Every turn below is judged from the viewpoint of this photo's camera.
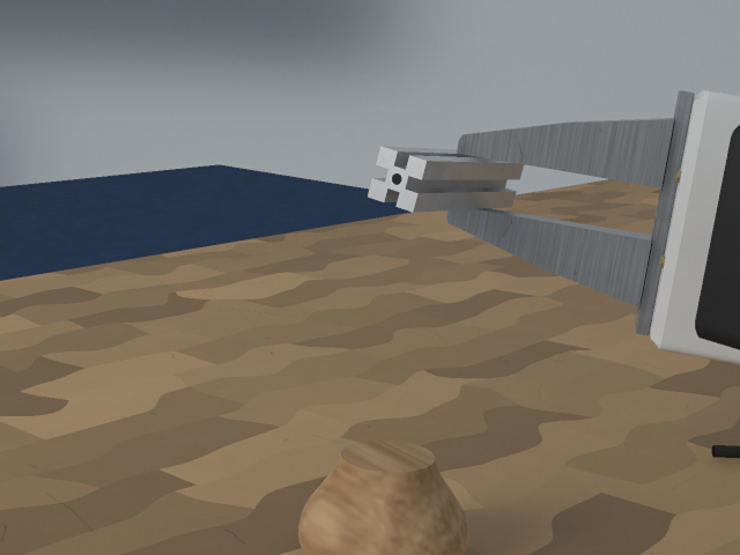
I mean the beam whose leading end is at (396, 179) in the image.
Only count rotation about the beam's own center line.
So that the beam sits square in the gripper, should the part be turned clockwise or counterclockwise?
counterclockwise
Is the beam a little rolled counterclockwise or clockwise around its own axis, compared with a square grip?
clockwise
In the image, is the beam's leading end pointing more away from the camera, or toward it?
toward
